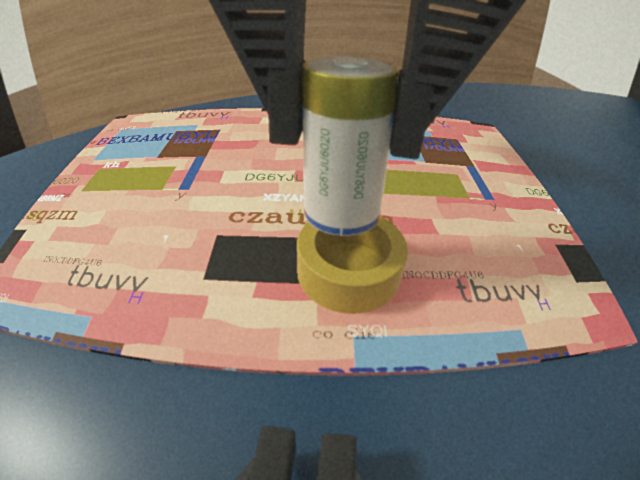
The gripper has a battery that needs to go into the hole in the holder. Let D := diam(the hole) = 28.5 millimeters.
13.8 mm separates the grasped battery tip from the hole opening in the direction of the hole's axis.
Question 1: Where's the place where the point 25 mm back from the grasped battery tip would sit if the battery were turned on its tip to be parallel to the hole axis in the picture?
(347, 146)
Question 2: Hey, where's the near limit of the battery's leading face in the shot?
(338, 236)
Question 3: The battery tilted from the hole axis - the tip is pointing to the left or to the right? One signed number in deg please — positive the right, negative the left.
1
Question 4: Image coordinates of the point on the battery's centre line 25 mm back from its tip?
(346, 145)
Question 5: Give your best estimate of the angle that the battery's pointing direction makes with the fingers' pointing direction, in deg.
3
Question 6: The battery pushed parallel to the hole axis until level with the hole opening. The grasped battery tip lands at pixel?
(339, 241)
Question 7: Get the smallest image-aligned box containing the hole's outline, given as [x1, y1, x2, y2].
[314, 217, 391, 271]
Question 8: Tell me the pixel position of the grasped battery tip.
(342, 211)
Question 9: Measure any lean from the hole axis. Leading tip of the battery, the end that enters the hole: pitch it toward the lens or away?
Away
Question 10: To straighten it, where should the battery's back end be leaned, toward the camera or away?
It should be leaned toward the camera.
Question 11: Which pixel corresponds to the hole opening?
(353, 242)
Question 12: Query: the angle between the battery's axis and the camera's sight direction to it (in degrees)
53
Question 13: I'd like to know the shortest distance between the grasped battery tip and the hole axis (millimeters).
5.0
